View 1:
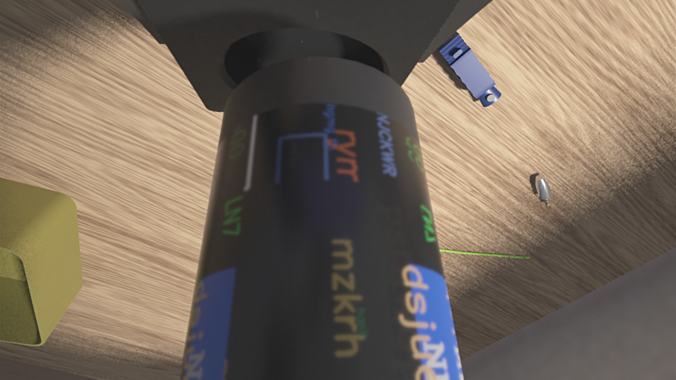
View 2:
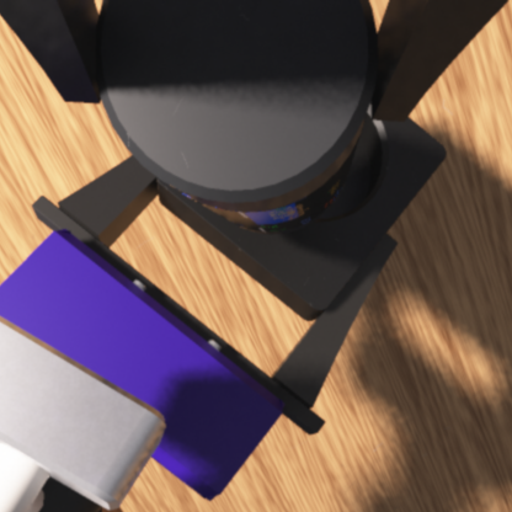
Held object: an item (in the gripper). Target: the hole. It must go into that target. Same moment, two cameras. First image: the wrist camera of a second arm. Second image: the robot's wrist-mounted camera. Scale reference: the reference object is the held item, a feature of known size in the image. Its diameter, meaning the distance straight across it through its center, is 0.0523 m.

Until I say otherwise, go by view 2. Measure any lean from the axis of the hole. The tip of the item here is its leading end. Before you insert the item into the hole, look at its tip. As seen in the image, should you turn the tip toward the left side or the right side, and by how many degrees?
The left side, 6 degrees
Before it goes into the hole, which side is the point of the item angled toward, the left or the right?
It's angled toward the right.
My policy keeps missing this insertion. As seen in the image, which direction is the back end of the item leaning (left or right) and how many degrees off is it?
Left, 6 degrees
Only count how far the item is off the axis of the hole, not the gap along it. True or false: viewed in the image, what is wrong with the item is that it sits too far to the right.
False
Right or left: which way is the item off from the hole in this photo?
It's off to the left.
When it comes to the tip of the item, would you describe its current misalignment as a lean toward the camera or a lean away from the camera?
Away
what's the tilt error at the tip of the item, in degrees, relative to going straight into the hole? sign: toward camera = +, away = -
-19°
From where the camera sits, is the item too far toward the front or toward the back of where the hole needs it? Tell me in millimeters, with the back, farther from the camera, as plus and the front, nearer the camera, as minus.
-24.4 mm
